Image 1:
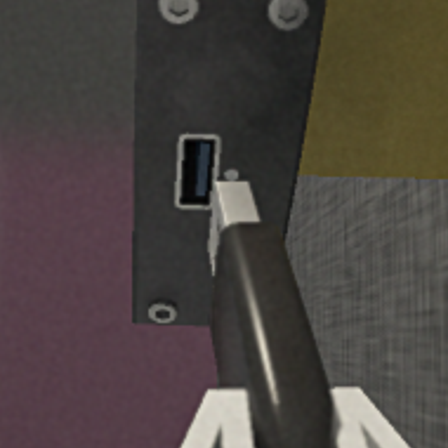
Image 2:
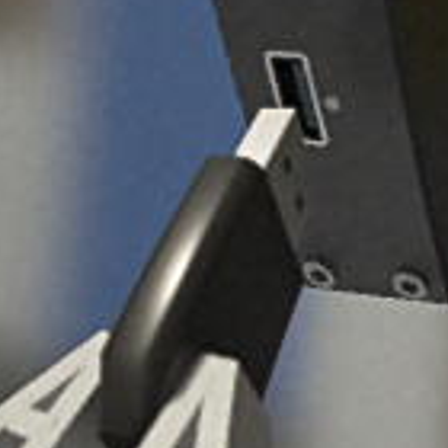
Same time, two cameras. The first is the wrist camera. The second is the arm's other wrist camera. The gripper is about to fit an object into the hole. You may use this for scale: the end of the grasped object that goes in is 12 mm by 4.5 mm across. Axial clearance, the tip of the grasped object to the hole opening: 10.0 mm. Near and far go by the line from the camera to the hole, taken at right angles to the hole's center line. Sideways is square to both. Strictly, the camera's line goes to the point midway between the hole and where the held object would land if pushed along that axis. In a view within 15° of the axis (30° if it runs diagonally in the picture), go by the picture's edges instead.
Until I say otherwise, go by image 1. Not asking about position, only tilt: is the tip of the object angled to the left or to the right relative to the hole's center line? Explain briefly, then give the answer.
Tip at (227, 215)
30 mm back along its center line: (269, 394)
If it were straight, that would be at (244, 394)
The difference has a component of 25.1 px to the right
At about 9.65 px/mm, that's 25.1 / 9.65 = 2.6 mm
Its back end leans asin(2.6 / 30) = 5° that way, so its tip points to the left
Answer: left

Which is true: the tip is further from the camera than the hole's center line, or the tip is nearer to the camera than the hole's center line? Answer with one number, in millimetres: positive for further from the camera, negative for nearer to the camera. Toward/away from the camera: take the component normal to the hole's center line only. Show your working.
Image 1: tip at (227, 215), hole at (197, 172)
Image 2: tip at (291, 151), hole at (296, 99)
Let g be the gap along the axis, d the offset away from image 1's camera, and s the offset to the right in image 1
s ≈ 3.9 mm
In image 1 it looks 6.0 mm out along the axis: 0.58 g + 0.82 d - 0.03 s = 6.0
In image 2 it looks 2.9 mm across the axis (right is positive): 0.76 d + 0.65 s = 2.9
Solving: g = 9.9 mm, d = 0.5 mm
Answer: 0.5

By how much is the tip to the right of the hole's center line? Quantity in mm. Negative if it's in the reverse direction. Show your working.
Tip at (227, 215), hole at (197, 172)
Gap along the axis ≈ 10.0 mm
Pushed straight in, it lands at (223, 173)
Its miss has a component of 25.9 px to the right
Scale that way ≈ 6.67 px/mm
Offset = 25.9 / 6.67 = 3.9 mm
Answer: 3.9

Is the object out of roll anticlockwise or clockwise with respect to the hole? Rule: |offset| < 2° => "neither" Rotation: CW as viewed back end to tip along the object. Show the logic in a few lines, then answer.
Across its tip, its midline runs from (211, 215) to (243, 214)
Matched to the hole, that would run from (211, 215) to (243, 214)
So it's rolled about 0°
Answer: neither
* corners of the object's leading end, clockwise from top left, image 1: (215, 180), (248, 179), (239, 247), (208, 248)
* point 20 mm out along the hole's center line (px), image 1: (201, 264)
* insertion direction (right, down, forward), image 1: [-0.01, -0.50, 0.86]
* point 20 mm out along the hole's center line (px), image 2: (225, 205)
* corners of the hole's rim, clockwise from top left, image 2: (268, 55), (302, 57), (323, 141), (291, 138)
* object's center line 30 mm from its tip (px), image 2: (197, 357)
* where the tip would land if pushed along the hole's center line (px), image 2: (323, 101)
